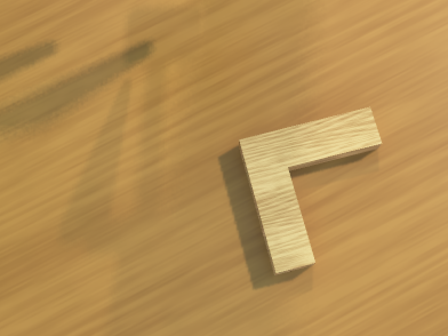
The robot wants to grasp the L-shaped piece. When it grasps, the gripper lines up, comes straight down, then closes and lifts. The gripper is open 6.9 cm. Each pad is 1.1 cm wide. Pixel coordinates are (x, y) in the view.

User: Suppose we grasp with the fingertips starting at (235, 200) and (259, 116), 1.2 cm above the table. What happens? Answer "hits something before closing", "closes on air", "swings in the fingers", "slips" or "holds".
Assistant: slips
